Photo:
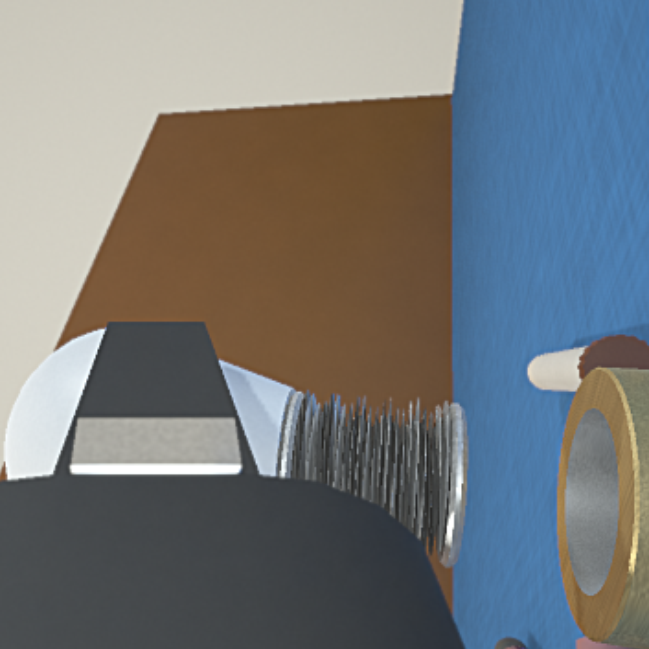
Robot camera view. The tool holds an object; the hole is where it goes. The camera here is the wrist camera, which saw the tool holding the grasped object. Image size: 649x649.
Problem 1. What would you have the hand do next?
It's lined up and straight, so guide it straight in.
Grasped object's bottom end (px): (458, 484)
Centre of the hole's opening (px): (588, 499)
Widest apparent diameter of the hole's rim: 187 px
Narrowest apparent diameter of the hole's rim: 54 px
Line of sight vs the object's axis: 85 degrees
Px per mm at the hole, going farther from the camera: 2.0
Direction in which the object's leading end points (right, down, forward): [0.94, 0.06, -0.33]
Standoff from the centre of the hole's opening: 17.4 mm
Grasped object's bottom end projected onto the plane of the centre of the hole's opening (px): (589, 499)
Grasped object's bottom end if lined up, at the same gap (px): (457, 485)
